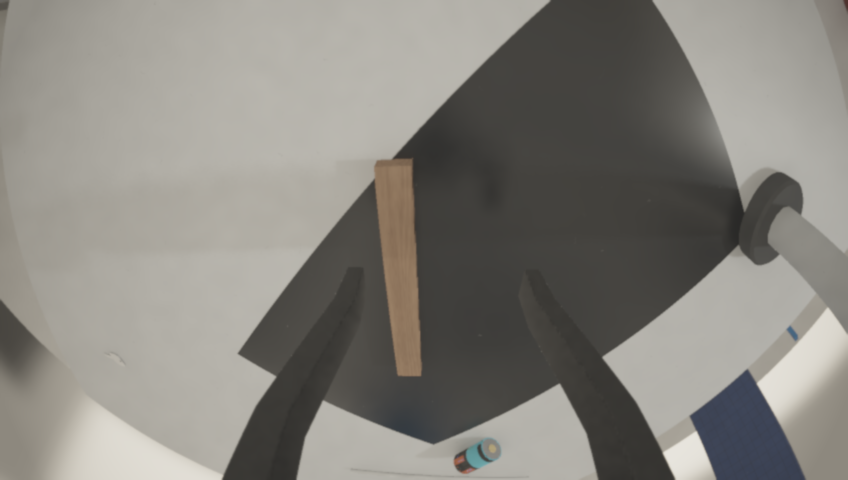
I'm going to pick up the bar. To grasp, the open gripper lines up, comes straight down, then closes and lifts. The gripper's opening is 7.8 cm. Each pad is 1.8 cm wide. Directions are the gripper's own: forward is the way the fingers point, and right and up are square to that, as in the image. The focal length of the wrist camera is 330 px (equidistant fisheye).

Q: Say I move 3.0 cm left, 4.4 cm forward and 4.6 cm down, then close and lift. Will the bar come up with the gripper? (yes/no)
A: yes

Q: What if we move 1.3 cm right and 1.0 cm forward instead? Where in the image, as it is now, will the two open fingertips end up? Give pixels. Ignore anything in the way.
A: [392, 270] and [539, 271]
